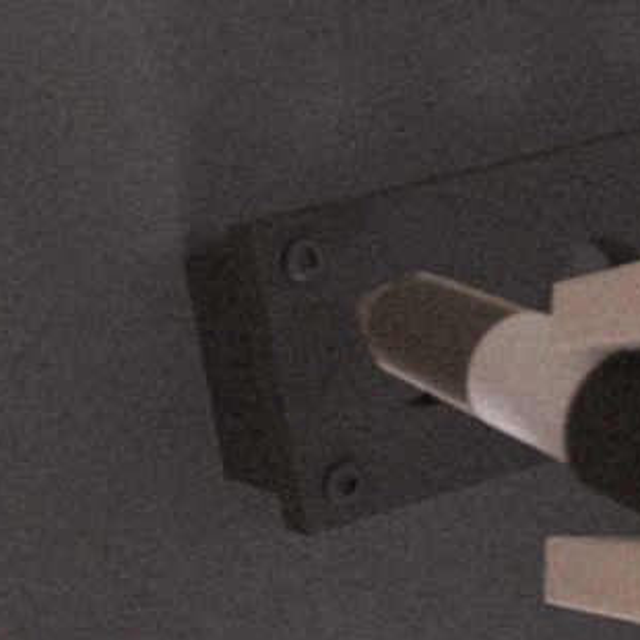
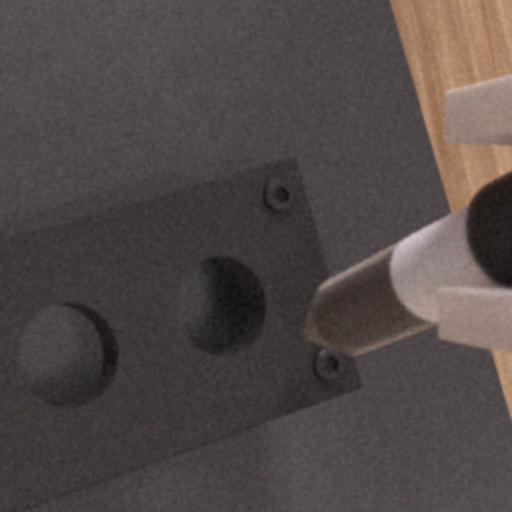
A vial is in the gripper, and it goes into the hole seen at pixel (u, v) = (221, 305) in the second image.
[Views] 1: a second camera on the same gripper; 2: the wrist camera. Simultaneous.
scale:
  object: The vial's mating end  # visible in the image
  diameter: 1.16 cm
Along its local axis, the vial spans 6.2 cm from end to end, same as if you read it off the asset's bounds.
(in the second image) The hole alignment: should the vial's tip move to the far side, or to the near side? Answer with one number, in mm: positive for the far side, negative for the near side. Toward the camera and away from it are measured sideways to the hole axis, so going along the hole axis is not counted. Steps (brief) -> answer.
The second image: tip at (312,332), hole at (221,305)
The first image: tip at (367,304), hole at (425,344)
Let g be the gap along the axis, d the offset away from the second image's camera, and s the offset downward in the second image
s ≈ 5.1 mm
In the second image it looks 13.1 mm out along the axis: 0.44 g + 0.9 d - 0.03 s = 13.1
In the first image it looks -6.9 mm out along the axis: 0.54 g - 0.84 d - 0.06 s = -6.9
Solving: g = 6.1 mm, d = 11.8 mm
Answer: -11.8

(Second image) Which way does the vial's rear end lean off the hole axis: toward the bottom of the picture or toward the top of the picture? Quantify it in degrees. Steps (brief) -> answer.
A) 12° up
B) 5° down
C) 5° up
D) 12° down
Tip at (312,332)
30 mm back along its center line: (429,278)
If it were straight, that would be at (435,326)
The difference has a component of 48.2 px toward the top of the picture
At about 7.87 px/mm, that's 48.2 / 7.87 = 6.1 mm
Its rear end leans asin(6.1 / 30) = 12° that way, so its tip points toward the bottom of the picture
Answer: A

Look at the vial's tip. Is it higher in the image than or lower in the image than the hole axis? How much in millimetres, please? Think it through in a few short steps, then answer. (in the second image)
Tip at (312,332), hole at (221,305)
Gap along the axis ≈ 6.1 mm
Pushed straight in, it lands at (291,333)
Its miss has a component of 32.6 px toward the bottom of the picture
Scale that way ≈ 6.4 px/mm
Offset = 32.6 / 6.4 = 5.1 mm
Answer: Lower, 5.1 mm
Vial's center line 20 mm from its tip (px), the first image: (462,345)
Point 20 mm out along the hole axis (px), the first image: (525,350)
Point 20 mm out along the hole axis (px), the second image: (286,298)
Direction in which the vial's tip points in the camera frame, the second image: [-0.28, 0.28, 0.92]
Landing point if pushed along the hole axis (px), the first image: (342,304)

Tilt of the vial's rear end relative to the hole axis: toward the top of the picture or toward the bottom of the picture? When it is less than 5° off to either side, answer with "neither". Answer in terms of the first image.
Down

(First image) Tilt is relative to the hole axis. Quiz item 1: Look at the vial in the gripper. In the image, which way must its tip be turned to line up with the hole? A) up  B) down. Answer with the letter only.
B
